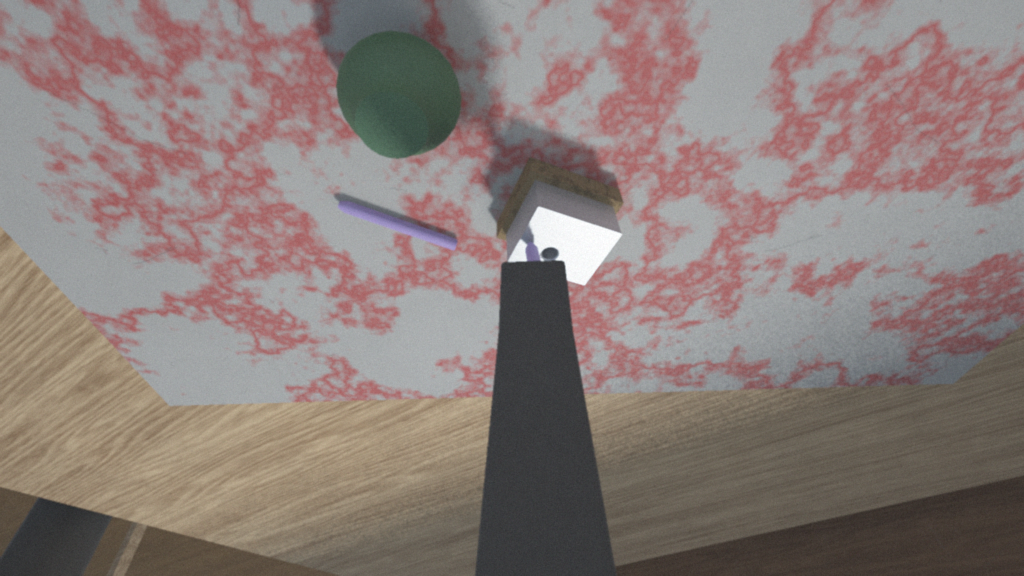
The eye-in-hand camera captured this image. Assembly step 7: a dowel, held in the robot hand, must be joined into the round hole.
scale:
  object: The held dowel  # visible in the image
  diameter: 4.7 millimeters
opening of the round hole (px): (549, 254)
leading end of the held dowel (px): (530, 245)
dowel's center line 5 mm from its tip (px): (532, 253)
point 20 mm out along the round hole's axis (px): (555, 294)
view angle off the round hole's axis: 42°
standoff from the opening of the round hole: 0.3 mm
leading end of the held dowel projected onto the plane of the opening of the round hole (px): (530, 244)
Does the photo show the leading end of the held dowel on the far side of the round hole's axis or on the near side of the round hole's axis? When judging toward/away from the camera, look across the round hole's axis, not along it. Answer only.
near side
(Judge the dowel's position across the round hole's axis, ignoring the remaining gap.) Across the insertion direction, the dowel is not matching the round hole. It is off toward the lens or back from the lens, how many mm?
Toward the lens, 5.5 mm.
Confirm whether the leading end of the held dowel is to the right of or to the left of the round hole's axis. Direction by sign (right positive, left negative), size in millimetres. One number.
-6.4
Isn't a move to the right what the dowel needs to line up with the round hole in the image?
Yes
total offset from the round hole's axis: 8.5 mm
